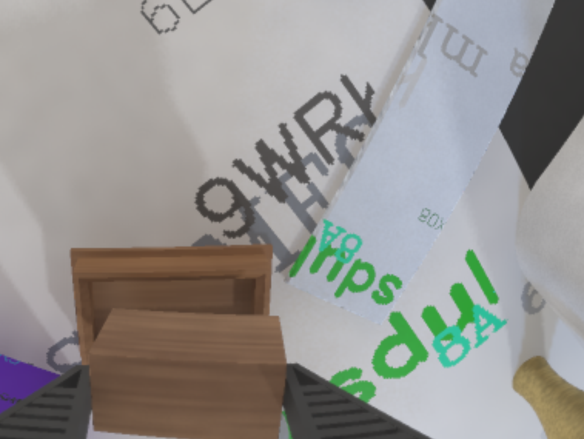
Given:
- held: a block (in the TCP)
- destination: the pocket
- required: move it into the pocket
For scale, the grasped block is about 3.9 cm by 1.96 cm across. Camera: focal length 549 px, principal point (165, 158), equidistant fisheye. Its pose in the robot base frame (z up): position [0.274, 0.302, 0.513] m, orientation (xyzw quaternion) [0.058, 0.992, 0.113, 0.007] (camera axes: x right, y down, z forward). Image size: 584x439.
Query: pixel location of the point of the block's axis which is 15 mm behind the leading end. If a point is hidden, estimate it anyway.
(188, 381)
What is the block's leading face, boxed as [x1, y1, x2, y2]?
[112, 308, 278, 386]
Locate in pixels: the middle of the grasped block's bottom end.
(194, 349)
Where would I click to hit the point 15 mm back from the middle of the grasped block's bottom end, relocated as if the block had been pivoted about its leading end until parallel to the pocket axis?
(197, 386)
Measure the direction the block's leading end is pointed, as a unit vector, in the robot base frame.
[-0.11, 0.10, -0.99]
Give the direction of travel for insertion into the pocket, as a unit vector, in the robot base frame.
[0.00, 0.00, -1.00]
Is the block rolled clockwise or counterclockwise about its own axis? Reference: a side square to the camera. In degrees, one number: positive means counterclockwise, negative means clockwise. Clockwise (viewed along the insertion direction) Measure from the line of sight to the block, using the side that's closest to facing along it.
7
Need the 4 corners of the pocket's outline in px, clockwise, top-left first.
(87, 285), (257, 281), (253, 355), (93, 358)
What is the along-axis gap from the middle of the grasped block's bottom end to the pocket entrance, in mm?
6.8
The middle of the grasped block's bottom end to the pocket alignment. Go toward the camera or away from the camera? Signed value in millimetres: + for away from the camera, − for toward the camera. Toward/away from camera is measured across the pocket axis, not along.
-3.9
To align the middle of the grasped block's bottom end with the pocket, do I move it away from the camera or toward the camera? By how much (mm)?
3.9 mm toward
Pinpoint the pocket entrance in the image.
(172, 322)
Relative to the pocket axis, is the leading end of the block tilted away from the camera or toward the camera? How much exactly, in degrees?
5° away
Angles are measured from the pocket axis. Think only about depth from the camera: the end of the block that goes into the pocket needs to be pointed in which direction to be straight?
Toward the camera
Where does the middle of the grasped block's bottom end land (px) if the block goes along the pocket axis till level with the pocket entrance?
(192, 335)
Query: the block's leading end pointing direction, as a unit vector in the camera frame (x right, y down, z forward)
[0.12, -0.14, 0.98]
